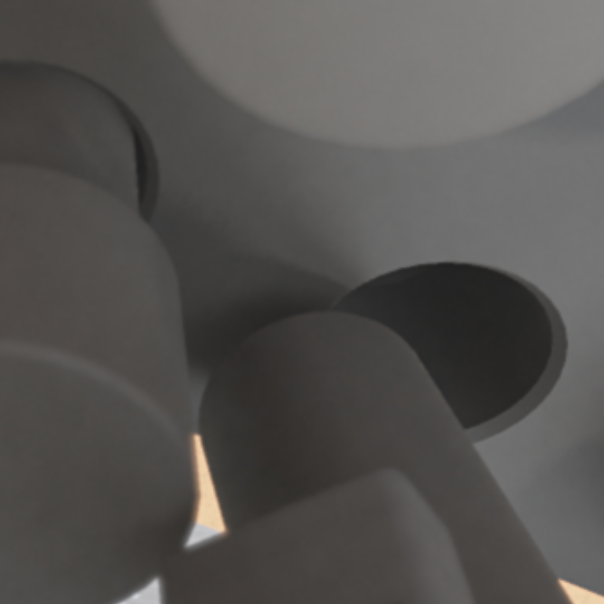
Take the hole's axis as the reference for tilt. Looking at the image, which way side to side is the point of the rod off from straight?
Left
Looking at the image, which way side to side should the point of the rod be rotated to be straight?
Right
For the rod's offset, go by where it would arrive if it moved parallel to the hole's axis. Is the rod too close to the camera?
Yes.
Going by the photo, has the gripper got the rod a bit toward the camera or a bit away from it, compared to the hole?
A bit toward the camera, 6 mm.
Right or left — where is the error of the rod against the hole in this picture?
Left
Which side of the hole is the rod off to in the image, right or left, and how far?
Left, 13 mm
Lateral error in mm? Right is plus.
-13 mm
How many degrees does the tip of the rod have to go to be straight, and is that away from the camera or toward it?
8°, toward the camera
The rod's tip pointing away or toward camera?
away
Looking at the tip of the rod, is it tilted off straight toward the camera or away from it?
Away
